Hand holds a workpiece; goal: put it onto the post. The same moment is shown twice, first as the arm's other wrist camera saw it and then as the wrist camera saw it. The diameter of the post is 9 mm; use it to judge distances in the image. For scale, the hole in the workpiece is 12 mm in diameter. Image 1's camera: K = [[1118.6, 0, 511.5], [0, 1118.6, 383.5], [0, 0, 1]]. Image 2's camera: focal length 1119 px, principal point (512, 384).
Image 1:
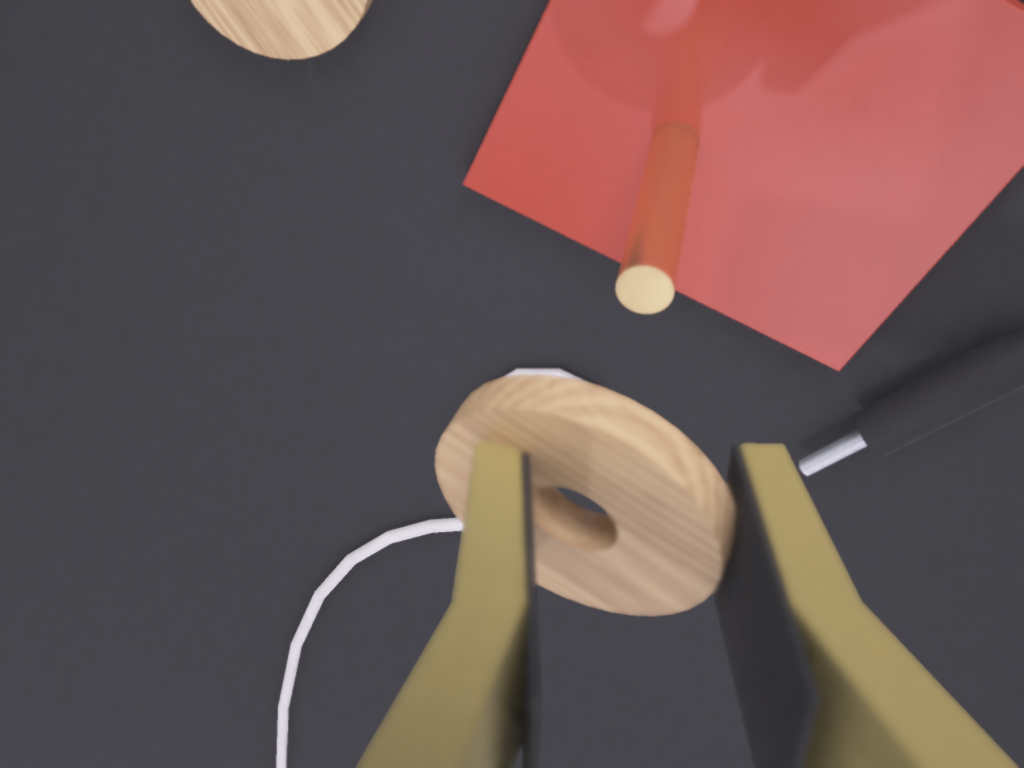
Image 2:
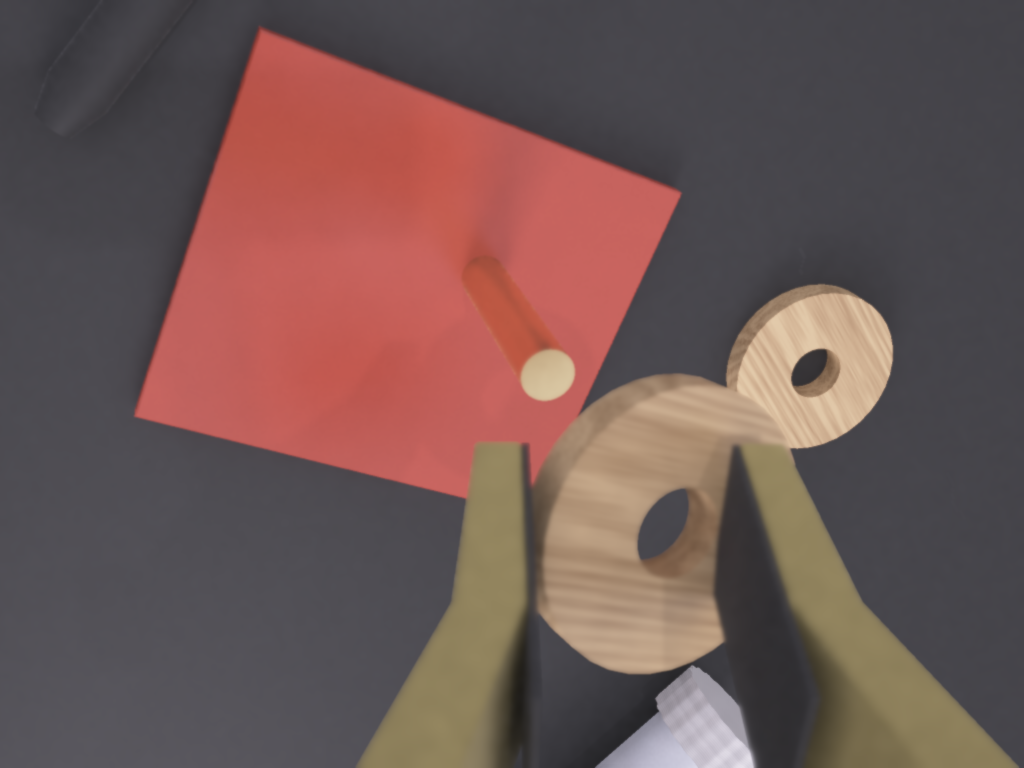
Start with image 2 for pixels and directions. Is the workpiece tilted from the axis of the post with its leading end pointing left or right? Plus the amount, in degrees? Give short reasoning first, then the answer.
Leading end at (650, 516)
10 mm back along its center line: (697, 545)
If it were straight, that would be at (679, 559)
The difference has a component of 18.1 px right
At about 7.89 px/mm, that's 18.1 / 7.89 = 2.3 mm
Its rear end leans asin(2.3 / 10) = 13° that way, so its leading end points left
=> left, 13 deg

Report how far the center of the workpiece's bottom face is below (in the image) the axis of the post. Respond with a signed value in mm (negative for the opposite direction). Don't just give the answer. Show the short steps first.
Leading end at (650, 516), post at (548, 375)
Gap along the axis ≈ 43.1 mm
Pushed straight on, it lands at (557, 377)
Its miss has a component of 3.1 px toward the bottom of the picture
Scale that way ≈ 5.62 px/mm
Offset = 3.1 / 5.62 = 0.6 mm
=> 0.6

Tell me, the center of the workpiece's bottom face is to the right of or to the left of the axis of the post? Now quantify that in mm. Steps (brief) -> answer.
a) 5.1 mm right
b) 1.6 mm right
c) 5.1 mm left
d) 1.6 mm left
Leading end at (650, 516), post at (548, 375)
Gap along the axis ≈ 43.1 mm
Pushed straight on, it lands at (557, 377)
Its miss has a component of 9.4 px right
Scale that way ≈ 6.01 px/mm
Offset = 9.4 / 6.01 = 1.6 mm
=> b

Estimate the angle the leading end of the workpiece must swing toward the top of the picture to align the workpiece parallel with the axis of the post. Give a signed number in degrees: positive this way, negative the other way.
8
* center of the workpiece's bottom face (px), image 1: (591, 483)
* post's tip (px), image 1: (644, 290)
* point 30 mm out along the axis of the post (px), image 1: (617, 418)
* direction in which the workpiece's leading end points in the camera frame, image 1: [0.42, -0.69, 0.59]
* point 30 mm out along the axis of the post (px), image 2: (606, 464)
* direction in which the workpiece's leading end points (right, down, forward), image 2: [-0.45, -0.25, 0.85]
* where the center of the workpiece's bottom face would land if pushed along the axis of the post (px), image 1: (634, 285)

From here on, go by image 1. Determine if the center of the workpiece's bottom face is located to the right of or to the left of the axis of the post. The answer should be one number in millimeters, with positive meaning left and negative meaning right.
1.6

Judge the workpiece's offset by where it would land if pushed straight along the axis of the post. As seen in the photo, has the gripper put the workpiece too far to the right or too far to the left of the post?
It has put it too far to the left.
